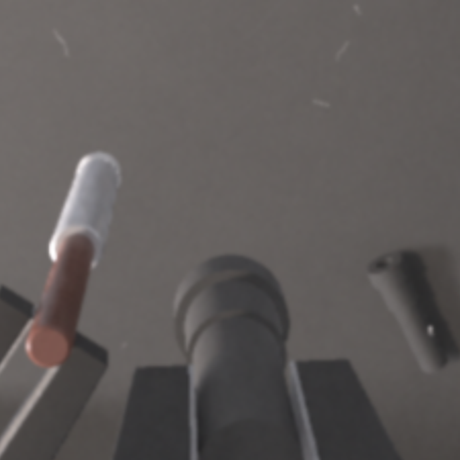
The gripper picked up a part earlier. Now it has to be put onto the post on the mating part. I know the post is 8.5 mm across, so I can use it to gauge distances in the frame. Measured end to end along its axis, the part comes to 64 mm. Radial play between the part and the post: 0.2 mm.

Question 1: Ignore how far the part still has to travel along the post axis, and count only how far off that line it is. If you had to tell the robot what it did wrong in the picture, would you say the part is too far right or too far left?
I'd say it's too far right.
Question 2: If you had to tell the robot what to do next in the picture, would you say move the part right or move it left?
I'd say move it left.
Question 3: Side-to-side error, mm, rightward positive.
32.1 mm
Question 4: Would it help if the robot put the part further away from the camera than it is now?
Yes
